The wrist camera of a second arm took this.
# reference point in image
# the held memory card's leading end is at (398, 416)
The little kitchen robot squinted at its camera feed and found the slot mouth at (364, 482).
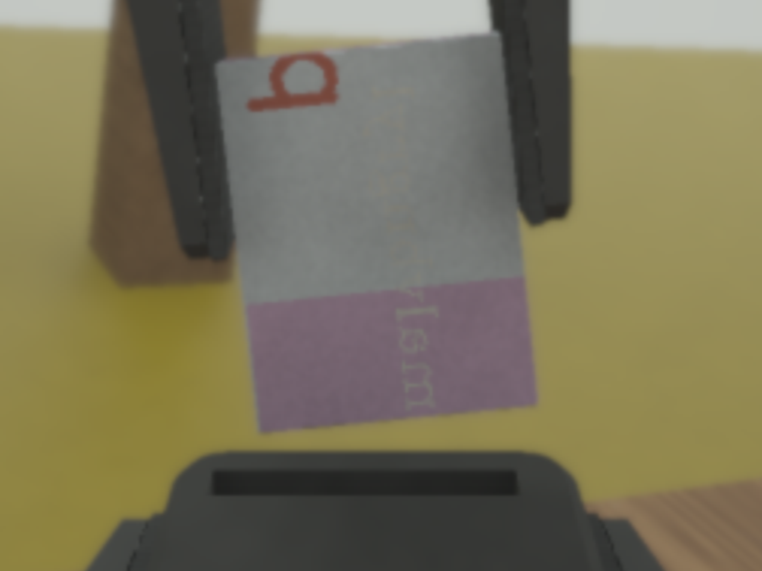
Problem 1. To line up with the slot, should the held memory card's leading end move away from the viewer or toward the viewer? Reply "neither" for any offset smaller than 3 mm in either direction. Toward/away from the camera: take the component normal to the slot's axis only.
neither
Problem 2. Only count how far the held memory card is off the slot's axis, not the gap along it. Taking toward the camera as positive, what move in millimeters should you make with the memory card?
1.4 mm
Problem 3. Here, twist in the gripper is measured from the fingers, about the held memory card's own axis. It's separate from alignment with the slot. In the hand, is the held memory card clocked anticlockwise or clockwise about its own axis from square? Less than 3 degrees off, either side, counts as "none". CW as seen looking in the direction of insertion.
none
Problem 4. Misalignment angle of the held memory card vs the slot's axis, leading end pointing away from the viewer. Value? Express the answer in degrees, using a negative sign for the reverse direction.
-4
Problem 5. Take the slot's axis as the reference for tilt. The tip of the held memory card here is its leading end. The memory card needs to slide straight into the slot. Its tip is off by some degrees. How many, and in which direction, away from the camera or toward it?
4 degrees, toward the camera.
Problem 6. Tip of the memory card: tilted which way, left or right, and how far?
6° to the right
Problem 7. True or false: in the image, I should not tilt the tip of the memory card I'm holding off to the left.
False
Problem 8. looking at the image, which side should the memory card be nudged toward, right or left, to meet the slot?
left
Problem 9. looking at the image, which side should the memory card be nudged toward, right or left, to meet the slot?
left
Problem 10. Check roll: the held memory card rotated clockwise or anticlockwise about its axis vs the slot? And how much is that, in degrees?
1 degree clockwise
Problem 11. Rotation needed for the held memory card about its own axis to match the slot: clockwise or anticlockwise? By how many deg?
1 degree anticlockwise
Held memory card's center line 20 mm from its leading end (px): (373, 186)
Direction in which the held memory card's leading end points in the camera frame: [0.11, 0.99, 0.05]
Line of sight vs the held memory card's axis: 69 degrees
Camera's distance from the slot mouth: 12.7 cm
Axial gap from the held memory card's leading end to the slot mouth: 5.3 mm
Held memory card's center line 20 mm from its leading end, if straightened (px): (398, 189)
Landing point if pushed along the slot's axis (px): (398, 475)
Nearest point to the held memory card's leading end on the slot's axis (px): (364, 423)
